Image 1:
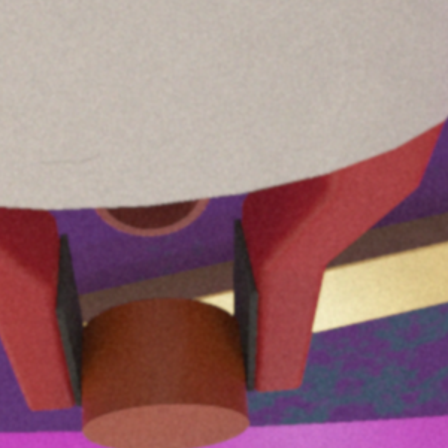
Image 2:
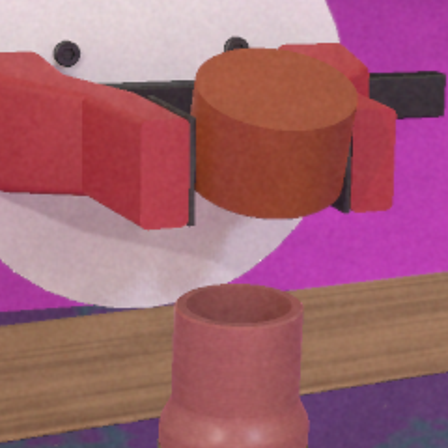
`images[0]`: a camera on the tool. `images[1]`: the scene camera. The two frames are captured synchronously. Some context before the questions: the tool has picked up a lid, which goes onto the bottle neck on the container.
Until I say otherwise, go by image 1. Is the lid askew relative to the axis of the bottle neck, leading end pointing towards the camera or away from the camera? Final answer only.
towards
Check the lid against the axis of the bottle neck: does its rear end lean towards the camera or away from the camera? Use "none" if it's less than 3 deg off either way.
away
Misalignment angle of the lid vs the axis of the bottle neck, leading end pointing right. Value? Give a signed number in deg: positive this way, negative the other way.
1
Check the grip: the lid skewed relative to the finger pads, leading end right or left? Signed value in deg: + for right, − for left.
2
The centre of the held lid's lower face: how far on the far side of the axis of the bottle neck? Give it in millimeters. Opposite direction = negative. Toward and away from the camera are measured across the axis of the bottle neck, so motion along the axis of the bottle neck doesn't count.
9
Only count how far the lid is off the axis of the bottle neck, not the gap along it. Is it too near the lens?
No
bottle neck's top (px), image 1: [150, 191]
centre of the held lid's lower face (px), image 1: [160, 332]
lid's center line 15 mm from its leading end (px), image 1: [165, 417]
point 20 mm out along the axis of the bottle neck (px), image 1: [157, 267]
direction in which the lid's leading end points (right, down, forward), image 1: [-0.04, -0.89, 0.44]
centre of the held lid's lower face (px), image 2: [263, 175]
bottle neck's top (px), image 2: [239, 304]
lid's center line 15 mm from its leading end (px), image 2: [275, 99]
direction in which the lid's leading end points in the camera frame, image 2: [-0.20, 0.85, 0.49]
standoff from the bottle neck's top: 26 mm
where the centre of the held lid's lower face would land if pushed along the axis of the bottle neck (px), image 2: [257, 322]
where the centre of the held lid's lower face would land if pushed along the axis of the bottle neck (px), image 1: [152, 228]
